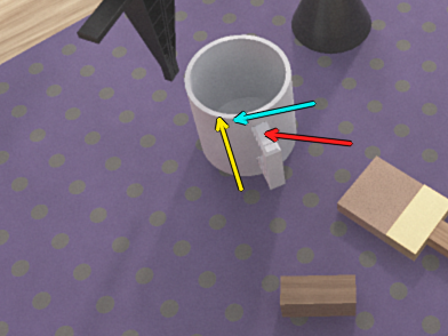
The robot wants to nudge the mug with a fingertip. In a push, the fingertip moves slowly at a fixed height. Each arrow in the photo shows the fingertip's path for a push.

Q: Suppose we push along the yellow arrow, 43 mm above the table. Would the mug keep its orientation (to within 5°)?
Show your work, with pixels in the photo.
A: The push goes from [241, 189] to [219, 119].
In the photo, it goes mostly up.
The center of mass is at [247, 116]. Projected to the push's height, it's at [245, 109].
The push's line passes left of the center of mass.
Pushing up, left of the center of mass, turns it clockwise.
Answer: No.
